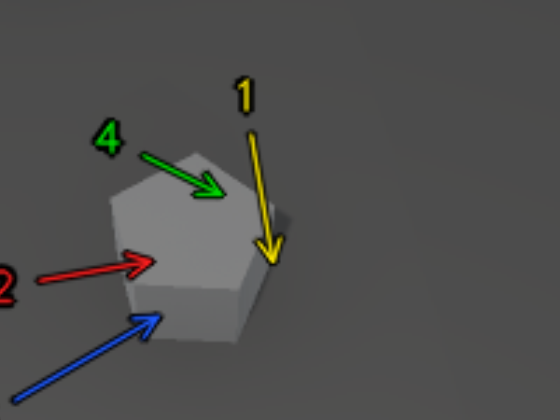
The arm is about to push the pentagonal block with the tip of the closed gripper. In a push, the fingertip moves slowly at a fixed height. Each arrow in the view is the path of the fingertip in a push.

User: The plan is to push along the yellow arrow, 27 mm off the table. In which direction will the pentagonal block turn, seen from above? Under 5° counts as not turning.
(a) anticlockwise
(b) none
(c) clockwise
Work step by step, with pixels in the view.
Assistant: The push goes from [251, 134] to [273, 261].
In the view, it goes mostly down.
The center of mass is at [191, 253]. Projected to the push's height, it's at [191, 233].
The push's line passes right of the center of mass.
Pushing down, right of the center of mass, turns it clockwise.
Answer: c
